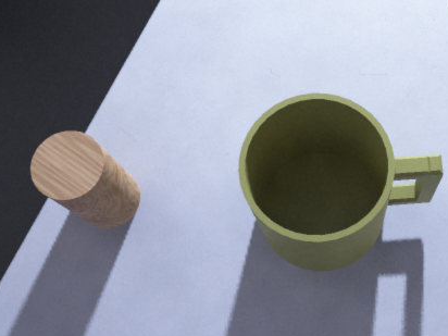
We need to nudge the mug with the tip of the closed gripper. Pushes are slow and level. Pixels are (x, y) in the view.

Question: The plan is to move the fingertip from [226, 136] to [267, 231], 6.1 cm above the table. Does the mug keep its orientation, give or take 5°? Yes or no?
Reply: No
